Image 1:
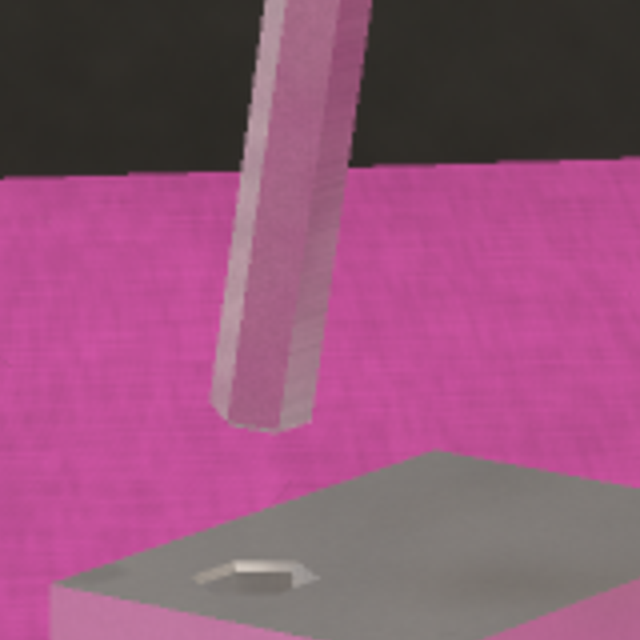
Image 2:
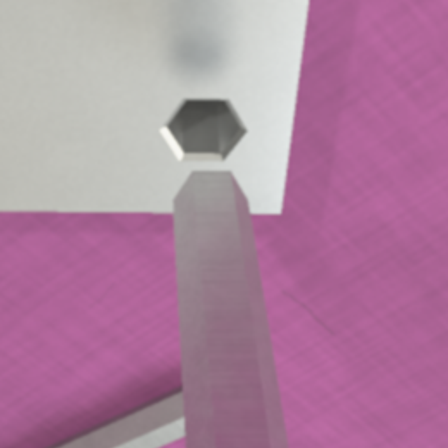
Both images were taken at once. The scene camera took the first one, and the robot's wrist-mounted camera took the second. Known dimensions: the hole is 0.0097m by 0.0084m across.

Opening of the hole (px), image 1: (255, 577)
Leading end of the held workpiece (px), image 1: (259, 416)
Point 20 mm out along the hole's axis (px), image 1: (249, 358)
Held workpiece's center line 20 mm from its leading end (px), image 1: (289, 204)
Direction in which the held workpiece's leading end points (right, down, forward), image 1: [-0.19, 0.93, 0.30]
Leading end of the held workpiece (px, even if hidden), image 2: (210, 197)
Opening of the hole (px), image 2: (203, 130)
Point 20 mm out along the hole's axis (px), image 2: (211, 232)
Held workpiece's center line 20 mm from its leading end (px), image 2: (219, 287)
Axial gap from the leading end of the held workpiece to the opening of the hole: 15 mm
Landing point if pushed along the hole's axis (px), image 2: (204, 124)
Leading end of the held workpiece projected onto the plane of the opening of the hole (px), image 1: (263, 579)

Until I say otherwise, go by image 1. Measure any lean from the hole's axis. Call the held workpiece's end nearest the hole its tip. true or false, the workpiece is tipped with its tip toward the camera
false

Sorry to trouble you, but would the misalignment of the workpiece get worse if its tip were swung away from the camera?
Yes

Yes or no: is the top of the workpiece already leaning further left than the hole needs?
no

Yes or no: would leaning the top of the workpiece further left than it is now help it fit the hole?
yes

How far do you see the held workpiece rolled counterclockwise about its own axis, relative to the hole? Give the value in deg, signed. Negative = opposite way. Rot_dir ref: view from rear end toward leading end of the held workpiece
1

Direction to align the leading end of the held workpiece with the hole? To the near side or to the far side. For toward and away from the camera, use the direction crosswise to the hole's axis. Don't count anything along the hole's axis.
Far side
